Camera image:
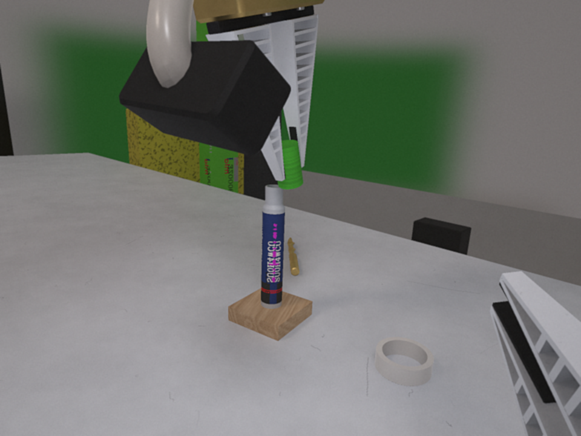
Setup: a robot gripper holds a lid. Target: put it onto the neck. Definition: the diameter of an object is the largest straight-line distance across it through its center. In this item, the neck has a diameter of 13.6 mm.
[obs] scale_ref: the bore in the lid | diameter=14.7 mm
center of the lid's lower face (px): (290, 184)
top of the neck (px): (274, 186)
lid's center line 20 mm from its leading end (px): (287, 159)
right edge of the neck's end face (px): (283, 186)
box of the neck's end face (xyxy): [265, 184, 283, 187]
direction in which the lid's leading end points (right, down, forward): [0.14, 0.87, 0.48]
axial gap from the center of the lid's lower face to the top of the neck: 2.8 mm
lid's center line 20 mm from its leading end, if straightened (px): (291, 157)
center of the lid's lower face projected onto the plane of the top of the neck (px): (290, 187)

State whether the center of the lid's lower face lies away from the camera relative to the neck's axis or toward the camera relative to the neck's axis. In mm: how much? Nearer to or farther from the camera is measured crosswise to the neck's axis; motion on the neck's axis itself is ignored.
Can't tell exactly from this view: somewhere between 11.0 mm toward and 7.0 mm away. A closer look or another angle would help.

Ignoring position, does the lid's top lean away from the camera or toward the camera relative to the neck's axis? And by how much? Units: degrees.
toward, 14°

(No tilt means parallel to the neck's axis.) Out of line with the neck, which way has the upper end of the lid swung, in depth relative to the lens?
Toward the lens

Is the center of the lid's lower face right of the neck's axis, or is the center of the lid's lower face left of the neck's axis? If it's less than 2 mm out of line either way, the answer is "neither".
right
